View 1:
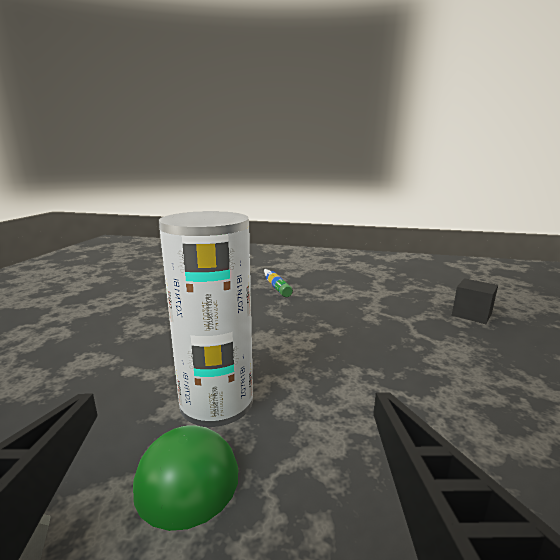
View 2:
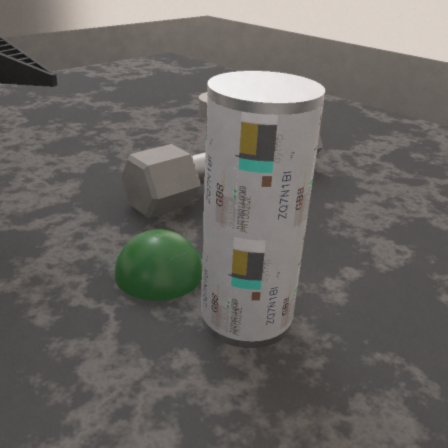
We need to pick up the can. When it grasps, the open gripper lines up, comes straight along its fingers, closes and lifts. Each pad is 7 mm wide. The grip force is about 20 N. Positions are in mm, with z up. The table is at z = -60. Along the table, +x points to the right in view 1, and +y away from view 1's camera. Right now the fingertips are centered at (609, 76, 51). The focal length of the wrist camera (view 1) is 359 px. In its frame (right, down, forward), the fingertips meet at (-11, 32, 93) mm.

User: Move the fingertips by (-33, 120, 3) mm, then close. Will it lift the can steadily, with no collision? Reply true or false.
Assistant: false
